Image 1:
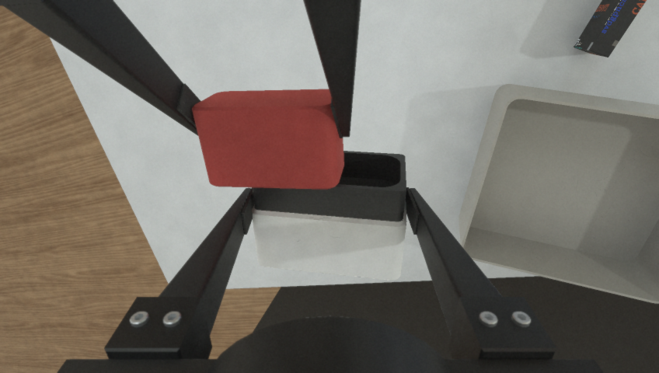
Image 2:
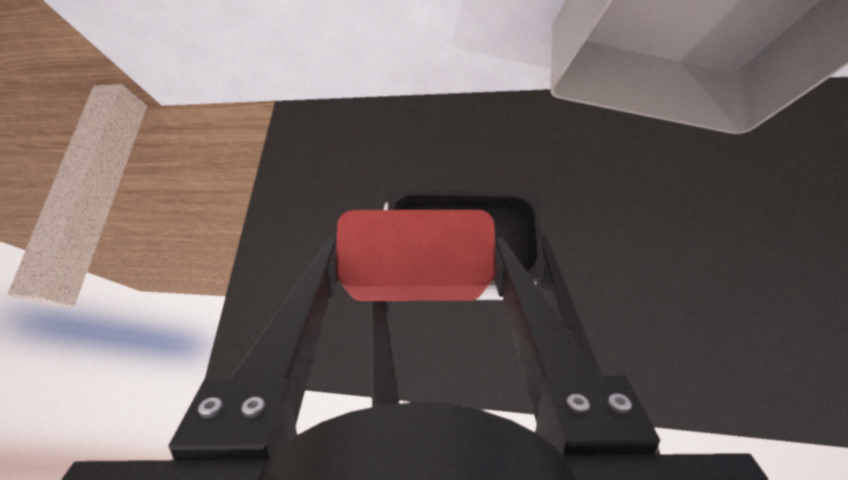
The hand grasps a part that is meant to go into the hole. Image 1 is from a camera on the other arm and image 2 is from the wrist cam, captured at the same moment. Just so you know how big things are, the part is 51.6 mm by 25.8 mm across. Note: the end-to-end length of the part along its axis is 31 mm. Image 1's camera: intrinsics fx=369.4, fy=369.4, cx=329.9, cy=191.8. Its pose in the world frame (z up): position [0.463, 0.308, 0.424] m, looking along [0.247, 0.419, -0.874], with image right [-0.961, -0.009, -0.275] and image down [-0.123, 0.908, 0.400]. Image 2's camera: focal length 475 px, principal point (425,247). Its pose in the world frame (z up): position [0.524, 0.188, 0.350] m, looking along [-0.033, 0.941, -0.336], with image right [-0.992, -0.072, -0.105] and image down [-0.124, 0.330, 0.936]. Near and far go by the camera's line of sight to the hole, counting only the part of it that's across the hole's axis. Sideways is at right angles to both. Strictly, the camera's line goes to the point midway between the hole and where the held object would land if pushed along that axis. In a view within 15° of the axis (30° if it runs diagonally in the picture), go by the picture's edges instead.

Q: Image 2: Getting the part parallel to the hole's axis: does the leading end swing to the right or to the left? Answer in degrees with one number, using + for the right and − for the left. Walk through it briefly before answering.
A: Leading end at (416,267)
30 mm back along its center line: (416,247)
If it were straight, that would be at (421,247)
The difference has a component of 4.8 px to the left
At about 3.07 px/mm, that's 4.8 / 3.07 = 1.6 mm
Its tail end leans asin(1.6 / 30) = 3° that way, so its leading end points to the right
Answer: -3
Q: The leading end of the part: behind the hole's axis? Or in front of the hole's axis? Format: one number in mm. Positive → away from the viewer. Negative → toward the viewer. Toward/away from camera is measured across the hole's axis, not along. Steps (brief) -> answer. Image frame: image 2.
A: Image 2: leading end at (416,267), hole at (465,233)
Image 1: leading end at (278,174), hole at (332,166)
Let g be the gap along the axis, d the offset away from image 2's camera, and s the offset to the right in image 2
s ≈ -12.7 mm
In image 2 it looks -20.6 mm out along the axis: 0.33 g + 0.94 d + 0.1 s = -20.6
In image 1 it looks -3.2 mm out along the axis: 0.91 g + 0.36 d - 0.22 s = -3.2
Solving: g = 1.8 mm, d = -21.2 mm
Answer: -21.2
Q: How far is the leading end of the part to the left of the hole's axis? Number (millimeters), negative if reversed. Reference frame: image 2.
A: +12.7
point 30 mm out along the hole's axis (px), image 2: (478,208)
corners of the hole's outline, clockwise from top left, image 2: (393,194), (533,197), (539,273), (392,272)
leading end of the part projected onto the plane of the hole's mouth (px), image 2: (415,268)
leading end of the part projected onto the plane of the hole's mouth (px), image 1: (279,178)
